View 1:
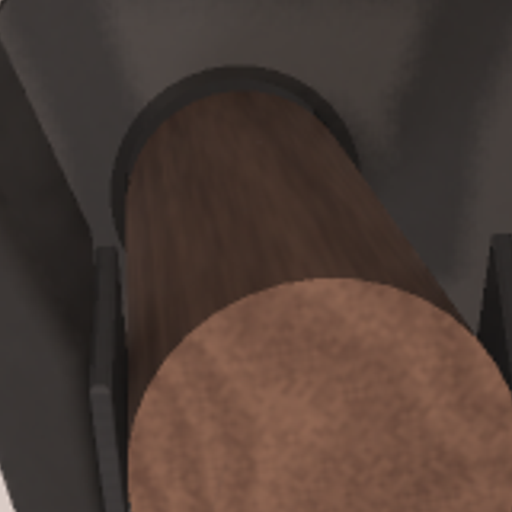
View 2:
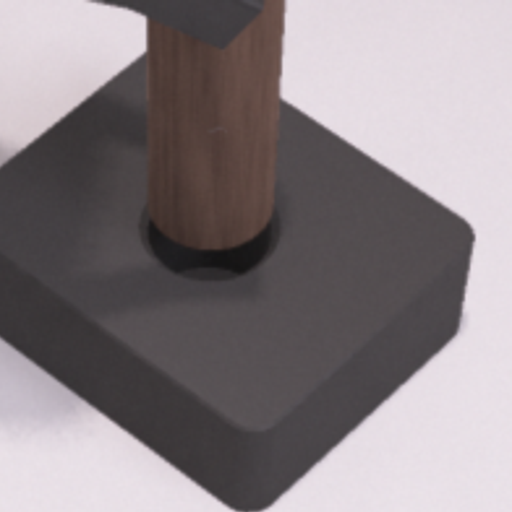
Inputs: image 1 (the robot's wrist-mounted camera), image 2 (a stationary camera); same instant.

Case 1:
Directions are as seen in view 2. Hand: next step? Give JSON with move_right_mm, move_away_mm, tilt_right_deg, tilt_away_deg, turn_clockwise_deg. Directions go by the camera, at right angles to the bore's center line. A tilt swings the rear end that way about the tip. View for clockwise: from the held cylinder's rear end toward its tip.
{"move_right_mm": 0.0, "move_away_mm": 0.0, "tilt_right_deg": 0, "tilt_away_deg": 0, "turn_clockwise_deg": 0}
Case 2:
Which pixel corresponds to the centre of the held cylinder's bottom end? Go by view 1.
(240, 206)
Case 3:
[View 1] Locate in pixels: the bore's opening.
(236, 193)
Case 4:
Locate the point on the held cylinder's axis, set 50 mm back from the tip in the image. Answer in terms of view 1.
(272, 307)
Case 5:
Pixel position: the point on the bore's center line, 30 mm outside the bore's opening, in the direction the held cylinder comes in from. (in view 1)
(252, 243)
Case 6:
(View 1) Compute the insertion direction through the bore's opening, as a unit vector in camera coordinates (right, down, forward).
[0.01, -0.35, 0.94]
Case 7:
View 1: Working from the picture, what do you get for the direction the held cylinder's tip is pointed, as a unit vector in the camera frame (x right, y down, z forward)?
[0.02, -0.35, 0.94]
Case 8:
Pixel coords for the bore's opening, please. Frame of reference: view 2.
(209, 226)
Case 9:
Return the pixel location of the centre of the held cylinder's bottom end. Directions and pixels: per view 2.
(210, 201)
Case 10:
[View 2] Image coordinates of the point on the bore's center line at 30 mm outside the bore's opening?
(212, 136)
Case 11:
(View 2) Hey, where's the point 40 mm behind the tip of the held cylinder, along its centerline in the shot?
(214, 75)
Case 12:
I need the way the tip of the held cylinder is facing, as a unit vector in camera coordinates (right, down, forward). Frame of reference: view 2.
[0.01, 0.49, 0.87]
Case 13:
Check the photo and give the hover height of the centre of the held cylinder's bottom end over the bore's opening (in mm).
8.7 mm
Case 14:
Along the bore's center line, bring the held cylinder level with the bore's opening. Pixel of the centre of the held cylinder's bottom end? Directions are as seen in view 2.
(209, 226)
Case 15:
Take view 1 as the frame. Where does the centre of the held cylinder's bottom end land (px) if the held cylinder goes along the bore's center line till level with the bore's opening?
(236, 193)
